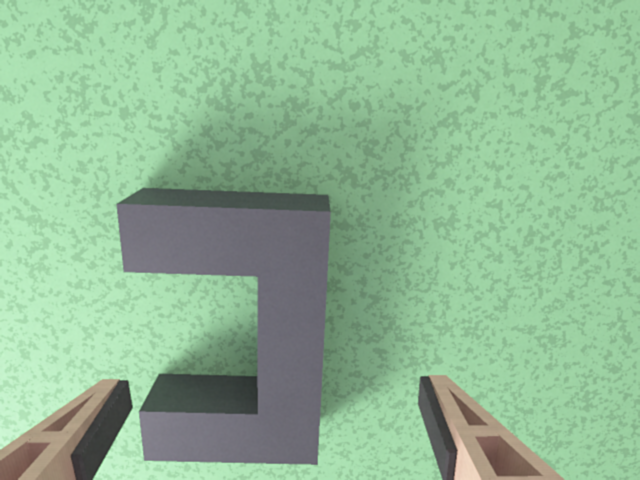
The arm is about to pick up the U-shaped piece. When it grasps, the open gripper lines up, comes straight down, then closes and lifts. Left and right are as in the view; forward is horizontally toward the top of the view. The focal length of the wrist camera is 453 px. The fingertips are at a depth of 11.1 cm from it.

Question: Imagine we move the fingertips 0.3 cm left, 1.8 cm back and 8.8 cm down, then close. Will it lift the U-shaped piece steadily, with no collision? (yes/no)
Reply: yes
